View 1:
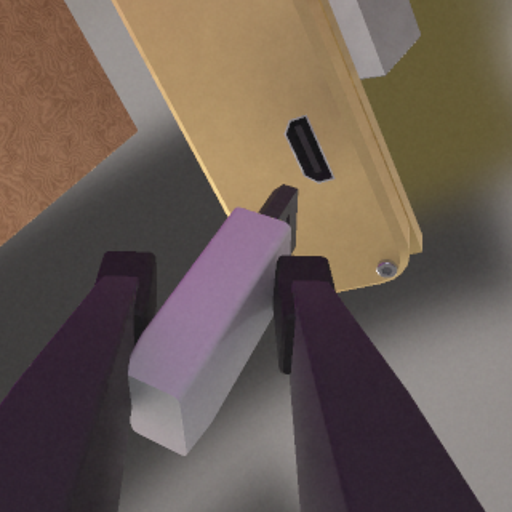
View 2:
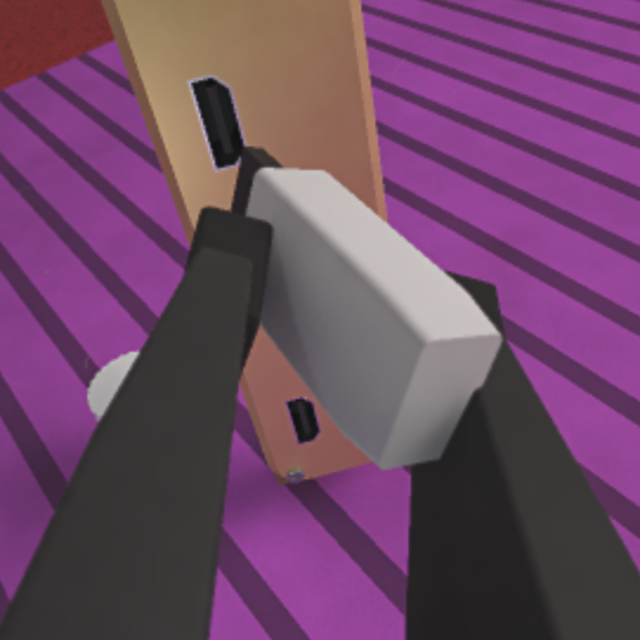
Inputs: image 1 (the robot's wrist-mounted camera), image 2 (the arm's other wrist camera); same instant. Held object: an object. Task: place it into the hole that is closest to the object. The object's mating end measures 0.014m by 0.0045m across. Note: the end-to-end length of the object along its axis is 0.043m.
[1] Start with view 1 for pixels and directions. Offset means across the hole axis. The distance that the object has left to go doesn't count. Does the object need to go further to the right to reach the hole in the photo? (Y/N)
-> Y
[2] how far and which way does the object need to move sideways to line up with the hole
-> 1.0 mm right
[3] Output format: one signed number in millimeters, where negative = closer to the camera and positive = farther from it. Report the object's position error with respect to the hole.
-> 0.7
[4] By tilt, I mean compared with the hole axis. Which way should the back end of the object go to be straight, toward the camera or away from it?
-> Toward the camera, by 10°.
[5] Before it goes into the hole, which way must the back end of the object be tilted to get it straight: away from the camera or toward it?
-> The back end must be tilted 10° toward the camera.
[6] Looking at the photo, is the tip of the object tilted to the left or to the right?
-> To the right.
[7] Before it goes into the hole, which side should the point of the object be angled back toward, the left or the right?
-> It should be angled back toward the left.
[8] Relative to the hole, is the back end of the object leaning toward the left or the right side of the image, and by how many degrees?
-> Toward the left side, 13 degrees
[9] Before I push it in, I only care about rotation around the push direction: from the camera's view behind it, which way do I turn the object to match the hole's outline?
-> Counterclockwise
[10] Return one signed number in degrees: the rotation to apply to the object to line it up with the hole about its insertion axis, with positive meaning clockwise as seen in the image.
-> -27
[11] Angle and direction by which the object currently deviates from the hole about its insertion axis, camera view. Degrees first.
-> 27° clockwise
